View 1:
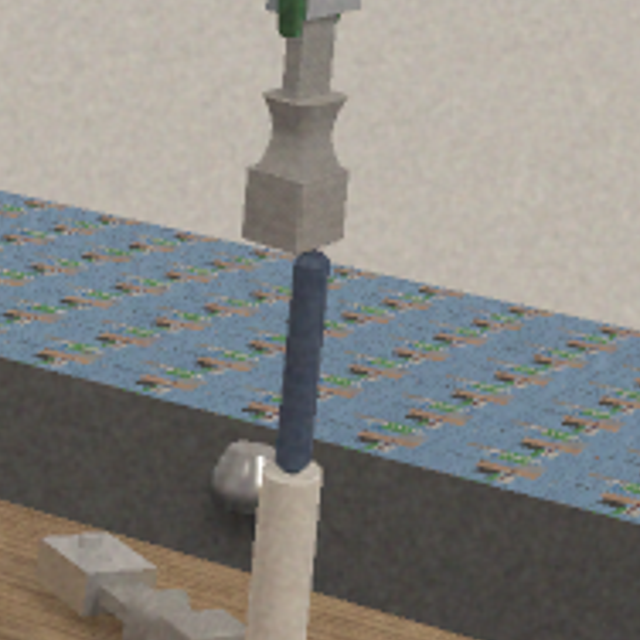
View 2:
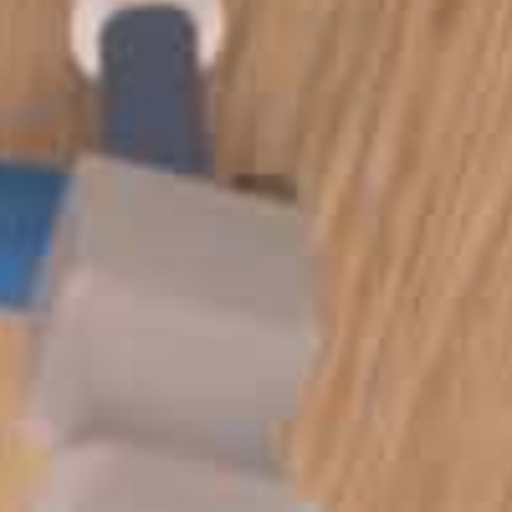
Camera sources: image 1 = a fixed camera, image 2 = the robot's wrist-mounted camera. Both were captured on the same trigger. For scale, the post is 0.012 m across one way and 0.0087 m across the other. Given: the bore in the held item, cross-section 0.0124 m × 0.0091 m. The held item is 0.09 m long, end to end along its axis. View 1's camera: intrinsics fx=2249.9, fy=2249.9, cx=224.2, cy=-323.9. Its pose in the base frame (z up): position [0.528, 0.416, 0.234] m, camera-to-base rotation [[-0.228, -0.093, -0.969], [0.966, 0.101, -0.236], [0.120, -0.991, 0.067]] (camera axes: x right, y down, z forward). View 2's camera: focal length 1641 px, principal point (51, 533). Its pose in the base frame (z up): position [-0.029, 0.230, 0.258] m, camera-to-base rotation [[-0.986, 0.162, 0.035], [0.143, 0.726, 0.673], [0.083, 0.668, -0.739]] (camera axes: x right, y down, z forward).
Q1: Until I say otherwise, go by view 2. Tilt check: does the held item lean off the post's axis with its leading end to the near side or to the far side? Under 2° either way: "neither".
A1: neither

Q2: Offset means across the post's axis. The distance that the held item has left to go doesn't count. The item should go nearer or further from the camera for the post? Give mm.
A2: Further, 5.9 mm.

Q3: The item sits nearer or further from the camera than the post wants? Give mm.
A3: Nearer, 5.9 mm.

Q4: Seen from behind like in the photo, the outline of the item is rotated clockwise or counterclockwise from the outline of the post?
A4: clockwise

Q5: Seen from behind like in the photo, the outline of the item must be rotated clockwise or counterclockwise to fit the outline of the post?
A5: counterclockwise
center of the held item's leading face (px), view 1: (292, 238)
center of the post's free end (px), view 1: (313, 253)
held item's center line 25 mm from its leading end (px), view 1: (301, 141)
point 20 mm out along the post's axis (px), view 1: (321, 174)
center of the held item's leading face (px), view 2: (165, 261)
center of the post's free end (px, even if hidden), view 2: (160, 300)
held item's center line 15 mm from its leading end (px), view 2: (166, 363)
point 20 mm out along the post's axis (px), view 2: (167, 436)
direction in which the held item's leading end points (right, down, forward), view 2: [0.05, -0.68, 0.73]
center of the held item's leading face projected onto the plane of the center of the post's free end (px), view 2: (164, 246)
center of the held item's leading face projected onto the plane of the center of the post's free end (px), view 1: (291, 248)
